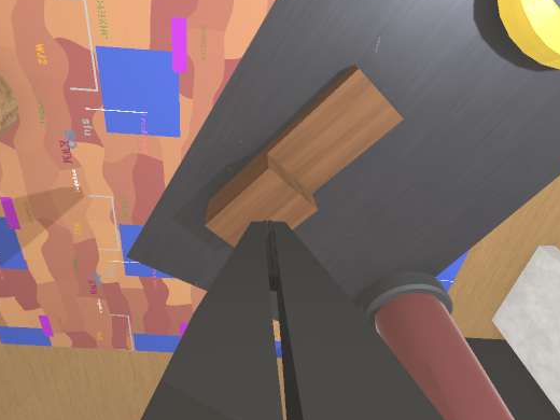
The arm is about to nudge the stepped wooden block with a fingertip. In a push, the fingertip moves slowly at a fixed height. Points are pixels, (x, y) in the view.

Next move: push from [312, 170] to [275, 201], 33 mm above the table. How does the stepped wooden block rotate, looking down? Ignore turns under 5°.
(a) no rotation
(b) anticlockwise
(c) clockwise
a
